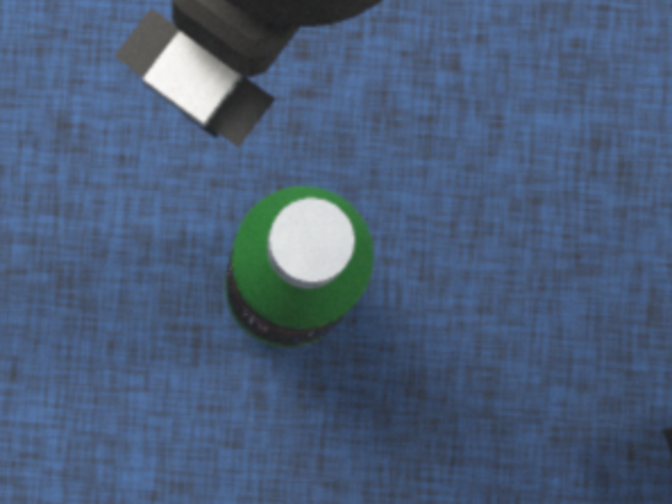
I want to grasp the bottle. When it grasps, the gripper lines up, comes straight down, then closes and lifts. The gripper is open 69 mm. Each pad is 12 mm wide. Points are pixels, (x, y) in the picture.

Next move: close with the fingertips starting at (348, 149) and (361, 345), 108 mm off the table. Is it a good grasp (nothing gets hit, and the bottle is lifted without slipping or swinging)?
No.
